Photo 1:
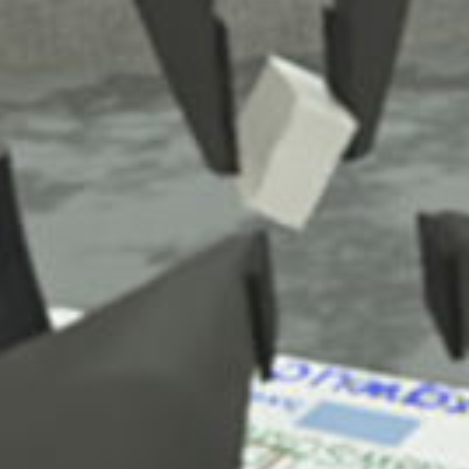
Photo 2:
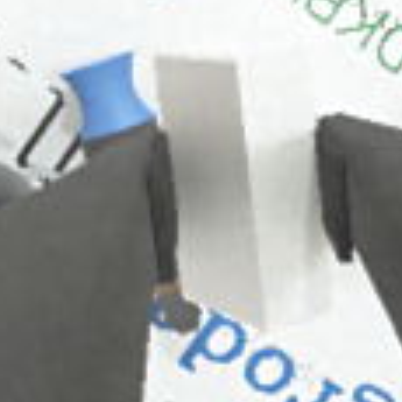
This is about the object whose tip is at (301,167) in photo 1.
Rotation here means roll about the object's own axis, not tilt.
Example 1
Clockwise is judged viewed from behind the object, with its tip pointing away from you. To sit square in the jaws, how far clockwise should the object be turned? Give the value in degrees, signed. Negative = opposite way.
32
